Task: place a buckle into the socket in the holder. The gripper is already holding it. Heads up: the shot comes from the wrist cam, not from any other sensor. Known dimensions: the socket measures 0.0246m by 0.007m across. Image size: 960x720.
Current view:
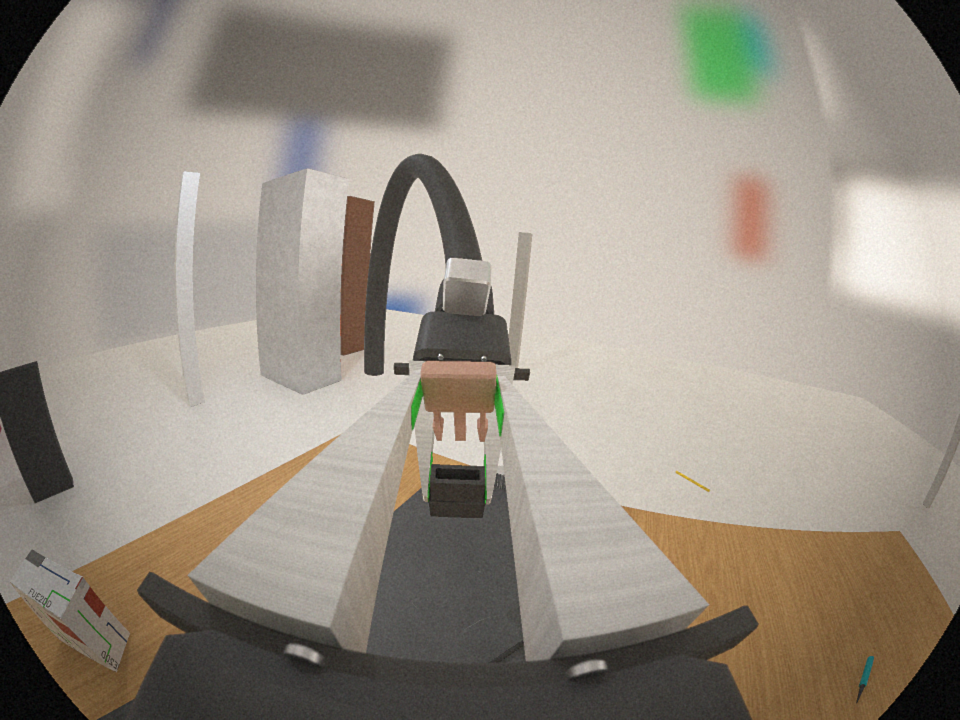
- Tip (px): (460, 436)
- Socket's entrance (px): (457, 474)
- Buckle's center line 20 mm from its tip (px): (459, 406)
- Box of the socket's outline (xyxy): [434, 467, 480, 480]
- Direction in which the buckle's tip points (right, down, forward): [-0.02, 0.79, 0.61]
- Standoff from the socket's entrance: 39 mm
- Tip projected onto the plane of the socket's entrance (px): (459, 480)
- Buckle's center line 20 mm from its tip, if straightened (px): (462, 405)
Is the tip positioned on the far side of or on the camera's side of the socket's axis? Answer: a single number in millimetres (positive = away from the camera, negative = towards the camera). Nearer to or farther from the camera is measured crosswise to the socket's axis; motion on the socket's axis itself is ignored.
-4
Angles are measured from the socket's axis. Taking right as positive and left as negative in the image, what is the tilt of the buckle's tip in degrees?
3°
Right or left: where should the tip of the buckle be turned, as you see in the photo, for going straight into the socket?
left
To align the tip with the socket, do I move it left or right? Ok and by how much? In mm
1 mm left
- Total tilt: 3 deg
